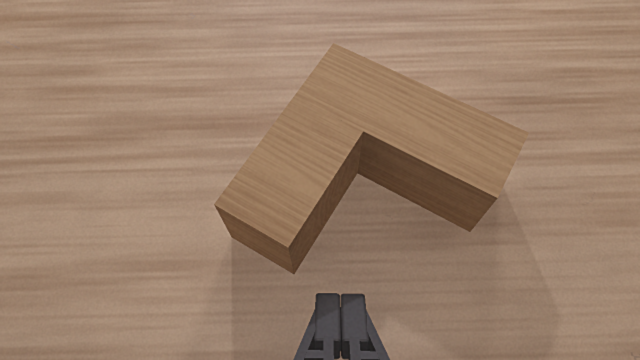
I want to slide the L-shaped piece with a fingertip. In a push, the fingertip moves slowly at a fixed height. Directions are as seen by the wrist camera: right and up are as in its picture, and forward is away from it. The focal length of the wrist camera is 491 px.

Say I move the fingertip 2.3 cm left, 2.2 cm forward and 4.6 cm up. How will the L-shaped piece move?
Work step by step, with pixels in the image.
The push goes from [340, 302] to [279, 168].
In the image, it goes mostly up.
The center of mass is at [361, 156]. Projected to the push's height, it's at [359, 169].
The push's line passes left of the center of mass.
Pushing up, left of the center of mass, turns it clockwise.
Answer: It slides, and turns clockwise by about 40° (seen from above).
